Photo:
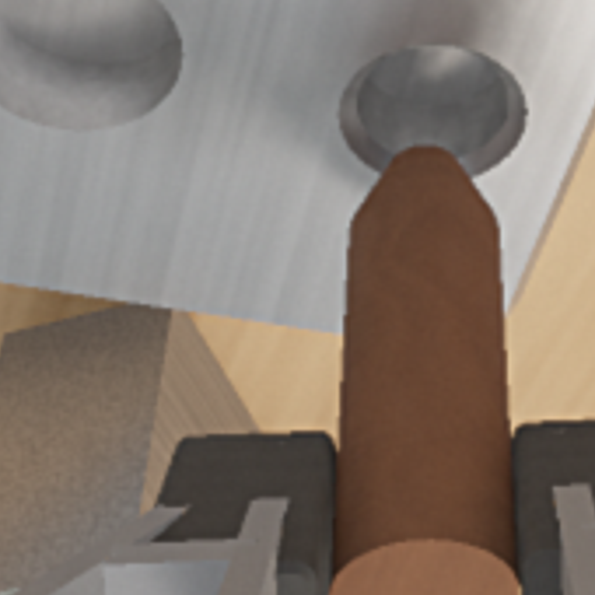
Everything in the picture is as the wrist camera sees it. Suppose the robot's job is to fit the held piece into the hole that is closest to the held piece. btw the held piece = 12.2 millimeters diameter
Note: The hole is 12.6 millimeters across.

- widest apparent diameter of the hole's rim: 153 px
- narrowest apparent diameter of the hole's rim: 114 px
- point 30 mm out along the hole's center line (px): [435, 413]
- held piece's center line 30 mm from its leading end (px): [424, 471]
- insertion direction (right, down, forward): [-0.07, -0.59, 0.81]
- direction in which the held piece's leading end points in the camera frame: [-0.07, -0.59, 0.81]
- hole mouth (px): [433, 116]
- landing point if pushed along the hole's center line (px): [424, 170]
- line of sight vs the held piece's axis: 44°
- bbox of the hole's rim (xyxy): [356, 58, 509, 172]
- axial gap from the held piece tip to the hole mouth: 0.2 mm
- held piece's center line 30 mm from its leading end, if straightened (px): [424, 471]
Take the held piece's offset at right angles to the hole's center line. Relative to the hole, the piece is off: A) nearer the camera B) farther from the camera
B
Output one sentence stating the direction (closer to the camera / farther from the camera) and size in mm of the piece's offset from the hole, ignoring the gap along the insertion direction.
The piece is 6.0 mm farther from the camera.
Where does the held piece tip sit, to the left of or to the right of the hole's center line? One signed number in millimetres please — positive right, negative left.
-0.8
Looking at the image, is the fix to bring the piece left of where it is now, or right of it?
The fix is to bring it right.
